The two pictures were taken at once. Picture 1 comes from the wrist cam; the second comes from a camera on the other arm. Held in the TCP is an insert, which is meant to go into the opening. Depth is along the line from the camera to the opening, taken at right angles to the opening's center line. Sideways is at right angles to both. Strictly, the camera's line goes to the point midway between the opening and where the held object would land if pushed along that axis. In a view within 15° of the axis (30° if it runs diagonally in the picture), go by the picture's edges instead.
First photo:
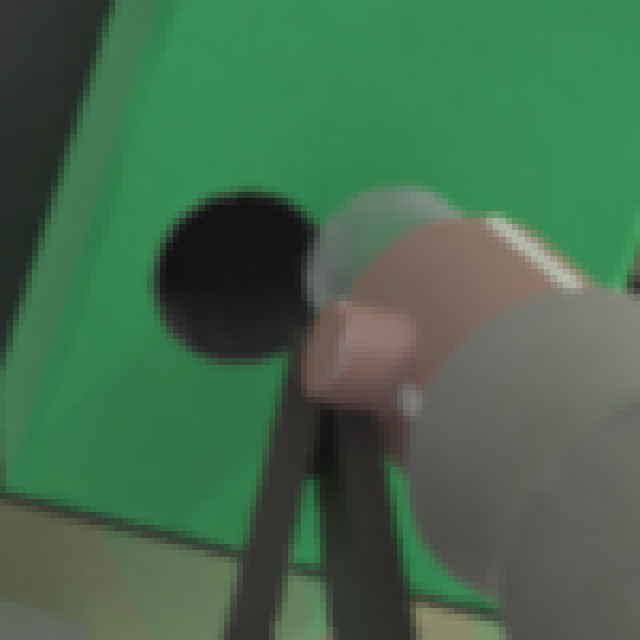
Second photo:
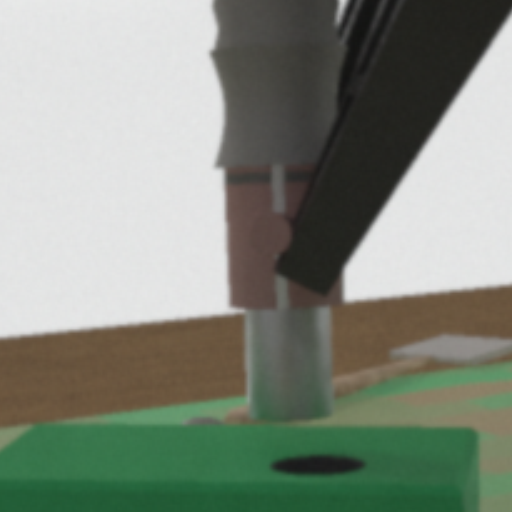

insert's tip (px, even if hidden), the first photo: [389, 268]
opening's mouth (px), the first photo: [243, 278]
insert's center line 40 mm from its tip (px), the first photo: [596, 482]
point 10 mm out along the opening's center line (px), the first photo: [263, 322]
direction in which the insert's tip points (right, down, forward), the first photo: [-0.10, -0.28, 0.95]
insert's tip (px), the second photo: [291, 416]
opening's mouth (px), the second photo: [317, 465]
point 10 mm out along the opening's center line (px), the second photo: [316, 394]
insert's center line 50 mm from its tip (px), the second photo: [278, 61]
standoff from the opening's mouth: 5 mm
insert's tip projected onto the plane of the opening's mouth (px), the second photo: [291, 451]
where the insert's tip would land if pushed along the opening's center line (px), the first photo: [375, 247]
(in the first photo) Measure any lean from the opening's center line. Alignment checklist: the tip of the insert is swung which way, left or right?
left
